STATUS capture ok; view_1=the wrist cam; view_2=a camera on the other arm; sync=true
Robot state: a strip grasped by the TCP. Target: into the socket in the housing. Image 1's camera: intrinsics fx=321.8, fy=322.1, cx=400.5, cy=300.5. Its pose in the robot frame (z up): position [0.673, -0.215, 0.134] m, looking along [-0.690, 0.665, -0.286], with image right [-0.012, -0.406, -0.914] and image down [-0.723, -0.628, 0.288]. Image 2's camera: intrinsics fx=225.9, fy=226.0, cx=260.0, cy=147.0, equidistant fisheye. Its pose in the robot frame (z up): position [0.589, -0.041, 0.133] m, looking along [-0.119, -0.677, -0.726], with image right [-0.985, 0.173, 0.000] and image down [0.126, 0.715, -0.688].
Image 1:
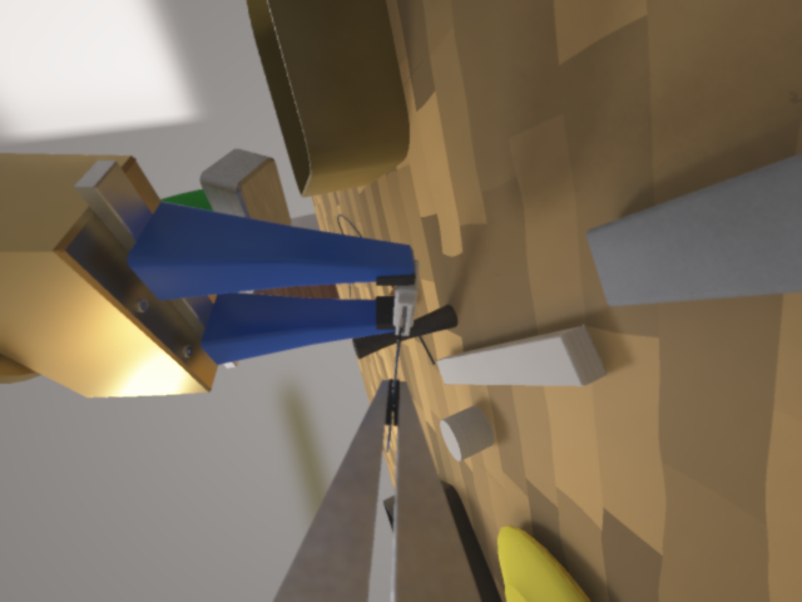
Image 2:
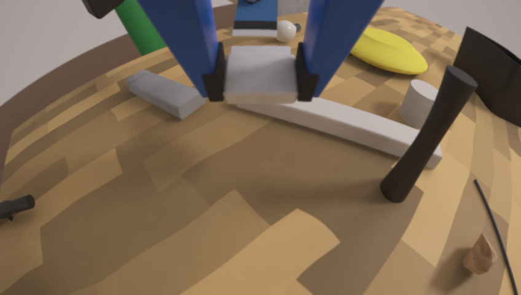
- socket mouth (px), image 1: (403, 320)
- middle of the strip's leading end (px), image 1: (400, 330)
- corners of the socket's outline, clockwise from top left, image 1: (402, 306), (408, 306), (404, 333), (400, 333)
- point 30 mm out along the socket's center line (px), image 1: (398, 388)
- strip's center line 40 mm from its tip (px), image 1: (389, 434)
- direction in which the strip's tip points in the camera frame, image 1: [0.09, -0.82, 0.57]
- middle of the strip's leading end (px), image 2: (254, 36)
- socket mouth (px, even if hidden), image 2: (260, 49)
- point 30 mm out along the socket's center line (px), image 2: (260, 6)
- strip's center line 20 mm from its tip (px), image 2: (256, 8)
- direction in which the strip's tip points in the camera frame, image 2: [-0.04, 0.97, -0.26]
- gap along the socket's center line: 6.6 mm
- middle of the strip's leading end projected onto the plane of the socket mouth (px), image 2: (254, 47)
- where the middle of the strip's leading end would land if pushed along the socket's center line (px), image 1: (401, 317)
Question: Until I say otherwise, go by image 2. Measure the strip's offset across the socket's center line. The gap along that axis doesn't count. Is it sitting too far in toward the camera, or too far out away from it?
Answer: Too far in toward the camera
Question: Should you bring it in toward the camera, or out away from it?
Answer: Out away from it
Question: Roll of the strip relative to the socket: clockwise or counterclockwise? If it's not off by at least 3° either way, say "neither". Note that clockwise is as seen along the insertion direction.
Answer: neither
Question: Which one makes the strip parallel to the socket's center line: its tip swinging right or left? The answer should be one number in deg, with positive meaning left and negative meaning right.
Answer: -2.4
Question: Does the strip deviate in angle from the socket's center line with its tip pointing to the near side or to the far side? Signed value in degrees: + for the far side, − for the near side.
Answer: 0.9
